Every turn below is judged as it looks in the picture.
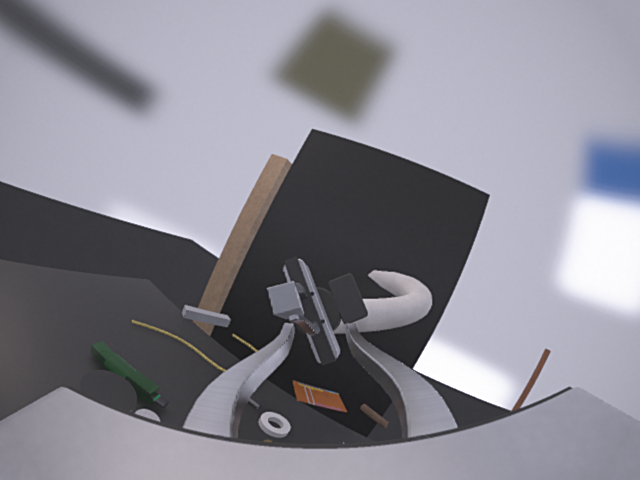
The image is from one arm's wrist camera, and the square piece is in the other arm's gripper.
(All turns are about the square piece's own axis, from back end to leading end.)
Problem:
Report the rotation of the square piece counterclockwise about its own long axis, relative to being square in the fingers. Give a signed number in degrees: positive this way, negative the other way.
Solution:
-4.5
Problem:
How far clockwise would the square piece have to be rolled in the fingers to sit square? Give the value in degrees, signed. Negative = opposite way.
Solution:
-4.5
